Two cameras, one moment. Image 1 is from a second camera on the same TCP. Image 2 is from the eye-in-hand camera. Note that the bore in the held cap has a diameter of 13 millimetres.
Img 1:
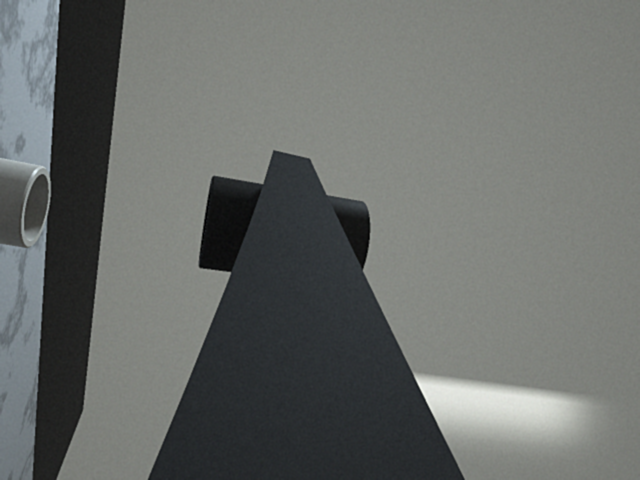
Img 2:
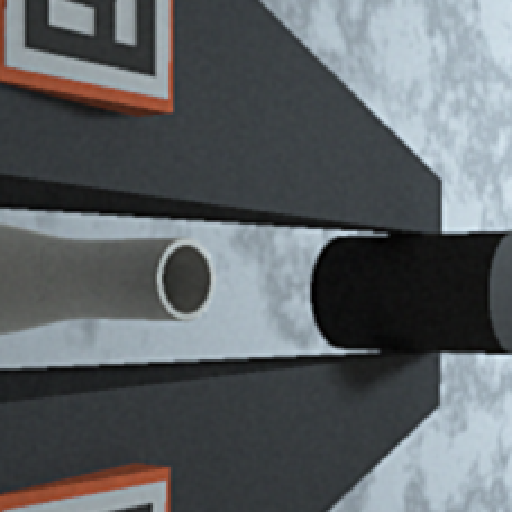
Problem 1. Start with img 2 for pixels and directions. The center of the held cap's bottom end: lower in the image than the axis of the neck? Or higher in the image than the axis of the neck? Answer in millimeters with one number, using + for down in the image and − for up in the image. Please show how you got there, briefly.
Leading end at [341, 292], neck at [187, 279]
Gap along the axis ≈ 24.2 mm
Pushed straight on, it lands at [209, 291]
Its miss has a component of 11.7 px down in the image
Scale that way ≈ 6.81 px/mm
Offset = 11.7 / 6.81 = 1.7 mm
Final answer: 1.7
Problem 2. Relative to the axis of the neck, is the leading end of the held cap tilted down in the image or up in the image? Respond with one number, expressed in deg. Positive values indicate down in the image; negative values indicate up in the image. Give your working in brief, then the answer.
Leading end at [341, 292]
20 mm back along its center line: [471, 292]
If it were straight, that would be at [468, 293]
The difference has a component of 1.0 px up in the image
At about 7.79 px/mm, that's 1.0 / 7.79 = 0.1 mm
Its rear end leans asin(0.1 / 20) = 0° that way
Final answer: 0
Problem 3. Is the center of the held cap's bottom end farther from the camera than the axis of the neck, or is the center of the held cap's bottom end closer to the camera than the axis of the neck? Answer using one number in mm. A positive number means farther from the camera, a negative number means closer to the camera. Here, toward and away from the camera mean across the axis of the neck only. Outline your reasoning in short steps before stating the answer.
Img 2: leading end at [341, 292], neck at [187, 279]
Img 1: leading end at [205, 221], neck at [37, 207]
Let g be the gap along the axis, d the offset away from img 2's camera, and s the offset downward in img 2
s ≈ 1.7 mm
In img 2 it looks 20.8 mm out along the axis: 0.72 g + 0.69 d = 20.8
In img 1 it looks -2.6 mm across the axis (down is positive): -0.77 d + 0.64 s = -2.6
Solving: g = 24.3 mm, d = 4.8 mm
Final answer: 4.8
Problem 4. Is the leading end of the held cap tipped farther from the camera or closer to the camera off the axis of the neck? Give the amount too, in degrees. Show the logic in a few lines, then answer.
If it were straight, the held cap would be seen about 54° from end-on
It's seen about 56° from end-on
Its rear end leans 56 - 54 = 2° farther from the camera, so its leading end points closer to the camera
Final answer: closer, 2°
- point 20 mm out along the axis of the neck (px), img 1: [175, 231]
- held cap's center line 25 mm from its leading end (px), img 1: [346, 242]
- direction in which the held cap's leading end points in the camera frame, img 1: [-0.96, -0.14, -0.25]
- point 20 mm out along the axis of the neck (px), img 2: [295, 279]
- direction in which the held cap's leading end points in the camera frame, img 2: [-0.87, -0.01, 0.49]
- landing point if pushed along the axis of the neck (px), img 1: [48, 192]
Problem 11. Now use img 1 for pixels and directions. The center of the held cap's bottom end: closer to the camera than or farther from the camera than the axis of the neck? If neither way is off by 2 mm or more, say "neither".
farther
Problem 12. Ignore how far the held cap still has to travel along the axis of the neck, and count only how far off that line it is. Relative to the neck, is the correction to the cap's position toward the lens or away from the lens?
Toward the lens
